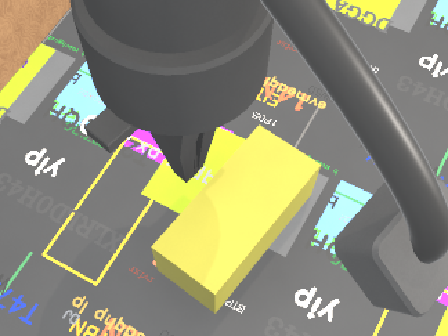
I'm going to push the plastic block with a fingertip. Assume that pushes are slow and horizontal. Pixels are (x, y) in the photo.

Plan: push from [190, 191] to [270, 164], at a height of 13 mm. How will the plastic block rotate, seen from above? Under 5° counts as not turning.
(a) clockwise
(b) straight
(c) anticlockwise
a

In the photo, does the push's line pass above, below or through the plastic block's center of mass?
Above it

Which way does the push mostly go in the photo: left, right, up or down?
right
